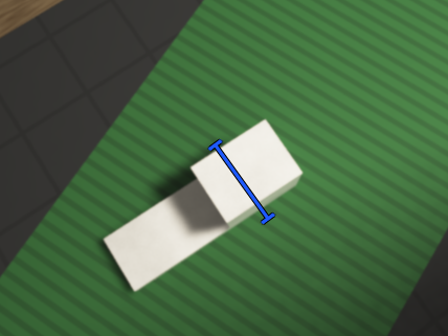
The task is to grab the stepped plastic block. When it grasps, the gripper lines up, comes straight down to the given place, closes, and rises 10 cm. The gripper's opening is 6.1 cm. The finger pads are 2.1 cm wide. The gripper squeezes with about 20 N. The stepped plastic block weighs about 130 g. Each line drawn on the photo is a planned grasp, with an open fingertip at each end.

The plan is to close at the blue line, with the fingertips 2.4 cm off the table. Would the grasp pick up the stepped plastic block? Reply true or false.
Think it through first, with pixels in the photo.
Open fingertips: (215, 145) and (268, 218)
Way in: clear.
The fingers overlap it by 2.5 cm from their tips.
Width at the pads: 4.1 cm
Once gripped, the pads press on it head-on.
Weight: about 130 g
Center of mass: (229, 189), 0.9 cm horizontally from the middle of where it's gripped
The pads can hold that.
Answer: true
